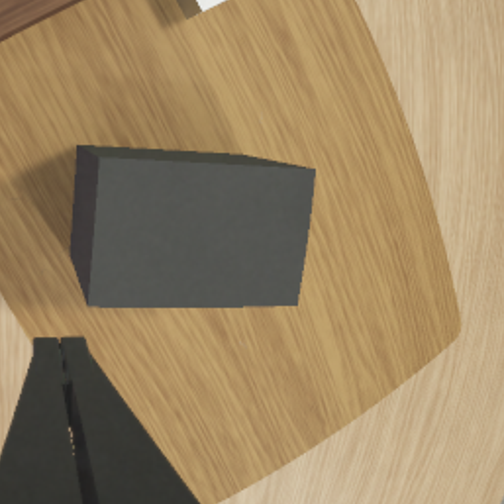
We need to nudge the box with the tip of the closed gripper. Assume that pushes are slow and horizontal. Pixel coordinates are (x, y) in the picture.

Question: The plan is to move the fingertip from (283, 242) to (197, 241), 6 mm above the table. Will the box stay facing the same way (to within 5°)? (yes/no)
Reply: no
